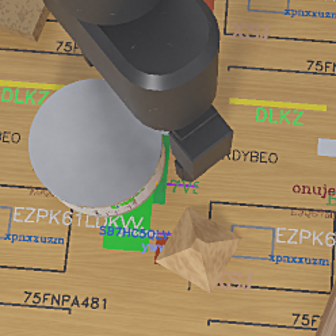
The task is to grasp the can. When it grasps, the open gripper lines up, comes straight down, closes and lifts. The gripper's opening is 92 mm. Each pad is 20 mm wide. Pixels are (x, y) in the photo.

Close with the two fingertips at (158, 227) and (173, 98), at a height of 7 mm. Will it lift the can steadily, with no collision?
No.
